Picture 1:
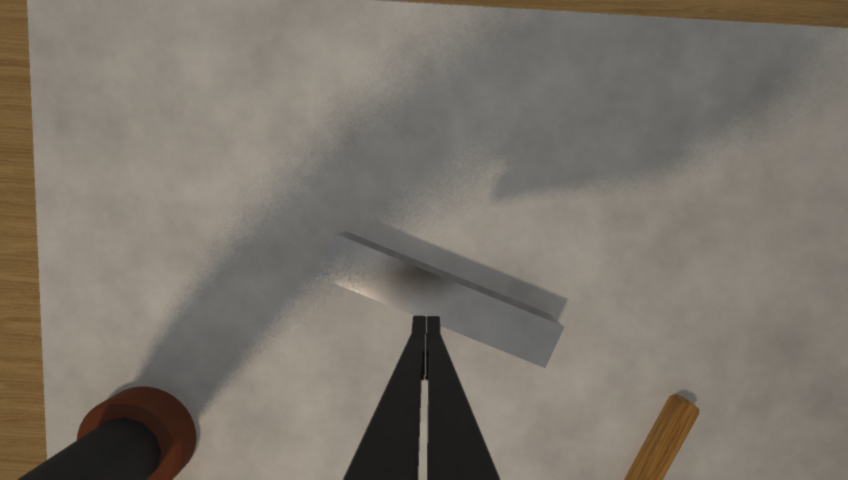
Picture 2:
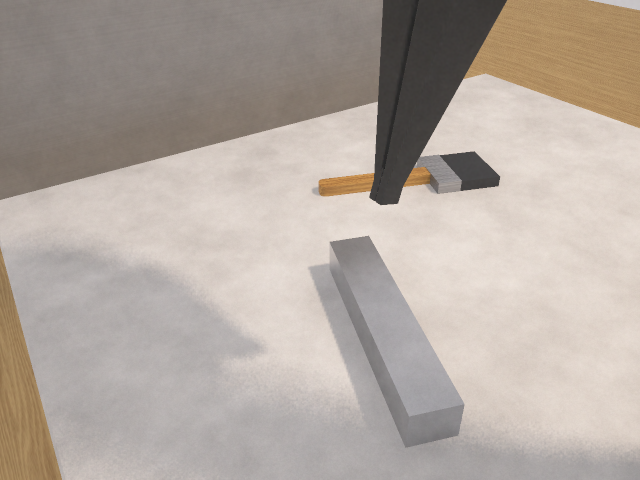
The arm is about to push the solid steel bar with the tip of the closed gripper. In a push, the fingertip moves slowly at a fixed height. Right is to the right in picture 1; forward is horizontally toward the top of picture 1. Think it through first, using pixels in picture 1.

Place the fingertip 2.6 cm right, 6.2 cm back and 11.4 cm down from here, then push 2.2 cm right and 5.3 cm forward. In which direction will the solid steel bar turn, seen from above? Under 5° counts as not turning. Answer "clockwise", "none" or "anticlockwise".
Center of mass: (440, 296)
Path: (459, 352) to (487, 286)
Looking along the push, its line passes 3.0 cm right of the center of mass.
Pushing on the right turns it counterclockwise.
Answer: anticlockwise
